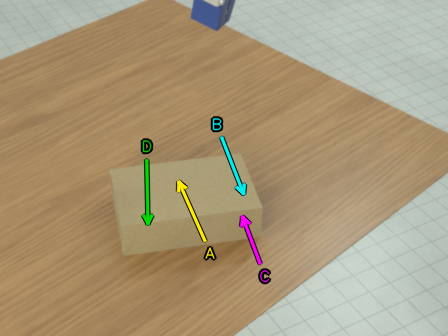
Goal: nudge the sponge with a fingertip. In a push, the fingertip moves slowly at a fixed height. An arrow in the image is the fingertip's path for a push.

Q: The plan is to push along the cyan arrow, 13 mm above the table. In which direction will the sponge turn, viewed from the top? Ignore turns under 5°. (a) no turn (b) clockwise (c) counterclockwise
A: b
